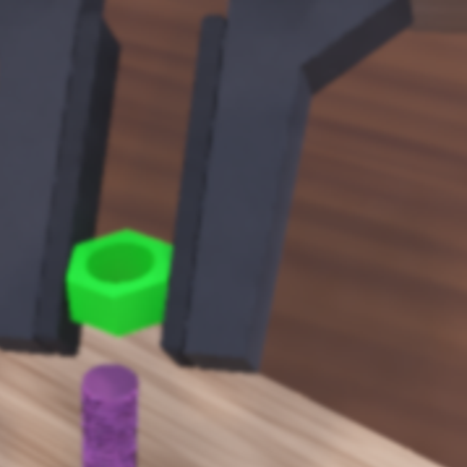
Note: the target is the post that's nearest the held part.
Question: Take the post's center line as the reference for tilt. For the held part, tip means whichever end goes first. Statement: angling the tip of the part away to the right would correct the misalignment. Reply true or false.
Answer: false
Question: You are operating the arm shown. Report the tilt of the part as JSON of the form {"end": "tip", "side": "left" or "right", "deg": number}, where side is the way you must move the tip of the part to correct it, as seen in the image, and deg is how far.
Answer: {"end": "tip", "side": "left", "deg": 6}
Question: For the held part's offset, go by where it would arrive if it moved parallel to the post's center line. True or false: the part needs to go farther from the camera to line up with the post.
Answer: False
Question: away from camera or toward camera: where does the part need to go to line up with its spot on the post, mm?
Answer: toward camera, 2 mm
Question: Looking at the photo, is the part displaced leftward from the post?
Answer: No
